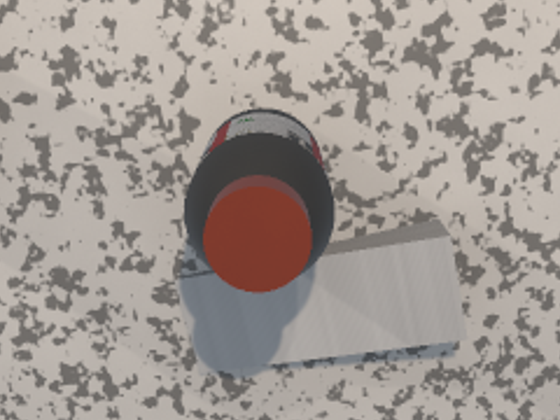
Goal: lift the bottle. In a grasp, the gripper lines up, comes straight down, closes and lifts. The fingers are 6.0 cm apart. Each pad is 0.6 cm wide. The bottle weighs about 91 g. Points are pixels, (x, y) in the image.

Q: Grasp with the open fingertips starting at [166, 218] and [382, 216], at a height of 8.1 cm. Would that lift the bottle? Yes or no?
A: Yes
